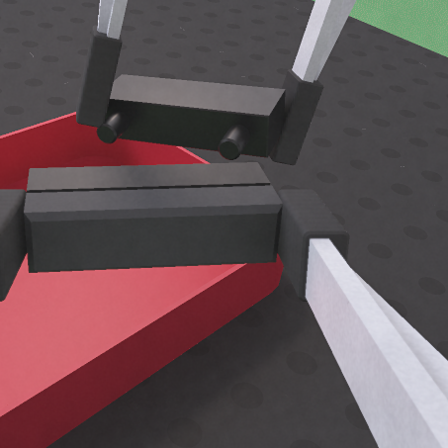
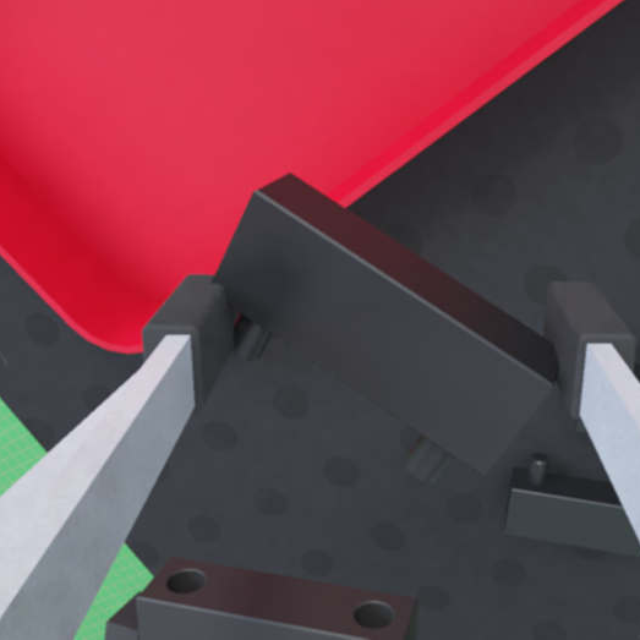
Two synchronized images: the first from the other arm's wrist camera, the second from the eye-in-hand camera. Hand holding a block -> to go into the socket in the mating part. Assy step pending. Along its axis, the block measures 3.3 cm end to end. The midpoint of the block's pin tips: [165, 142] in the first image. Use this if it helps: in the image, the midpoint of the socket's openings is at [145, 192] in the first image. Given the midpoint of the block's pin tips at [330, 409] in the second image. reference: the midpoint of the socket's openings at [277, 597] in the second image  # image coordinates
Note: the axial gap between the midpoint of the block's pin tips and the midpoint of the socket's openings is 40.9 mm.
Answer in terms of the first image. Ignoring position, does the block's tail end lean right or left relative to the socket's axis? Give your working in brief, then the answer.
Leading end at [165, 142]
30 mm back along its center line: [198, 103]
If it were straight, that would be at [154, 109]
The difference has a component of 43.3 px right
At about 2.98 px/mm, that's 43.3 / 2.98 = 14.5 mm
Its tail end leans asin(14.5 / 30) = 29° that way, so its leading end points left
=> Right
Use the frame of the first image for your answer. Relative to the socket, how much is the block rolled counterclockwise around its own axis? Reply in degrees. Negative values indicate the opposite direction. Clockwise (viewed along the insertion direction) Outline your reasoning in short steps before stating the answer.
Across its leading end, its midline runs from [96, 133] to [240, 151]
Matched to the socket, that would run from [95, 128] to [239, 156]
So it's rolled about 4° clockwise
=> -4
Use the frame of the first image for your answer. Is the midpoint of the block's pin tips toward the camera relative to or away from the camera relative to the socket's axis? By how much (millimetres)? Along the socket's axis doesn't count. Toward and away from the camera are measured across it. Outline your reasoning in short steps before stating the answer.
The first image: leading end at [165, 142], socket at [145, 192]
The second image: leading end at [330, 409], socket at [277, 597]
Let g be the gap along the axis, d the offset away from the first image's camera, and s the offset to the right in the first image
s ≈ 8.8 mm
In the first image it looks 13.3 mm out along the axis: 0.45 g - 0.89 d + 0.05 s = 13.3
In the second image it looks 32.1 mm out along the axis: 0.79 g + 0.49 d - 0.37 s = 32.1
Solving: g = 40.9 mm, d = 6.2 mm
=> Away, 6.2 mm
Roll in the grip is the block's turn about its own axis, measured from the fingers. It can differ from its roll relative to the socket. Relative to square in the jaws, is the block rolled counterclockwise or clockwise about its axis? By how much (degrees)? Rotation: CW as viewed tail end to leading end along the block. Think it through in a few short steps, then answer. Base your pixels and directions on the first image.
Across its leading end, its midline runs from [96, 133] to [240, 151]
Square in the fingers, that would run from [97, 110] to [235, 175]
So it's rolled about 20° clockwise
=> Clockwise, 20 degrees
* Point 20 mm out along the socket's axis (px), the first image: [137, 159]
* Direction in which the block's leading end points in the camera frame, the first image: [-0.38, 0.51, -0.77]
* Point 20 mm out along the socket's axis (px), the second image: [274, 510]
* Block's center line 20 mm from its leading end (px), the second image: [379, 329]
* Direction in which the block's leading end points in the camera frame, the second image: [-0.45, 0.75, 0.48]
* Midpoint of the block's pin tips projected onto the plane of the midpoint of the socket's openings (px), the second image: [331, 594]
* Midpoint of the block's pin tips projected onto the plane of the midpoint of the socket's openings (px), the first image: [185, 204]
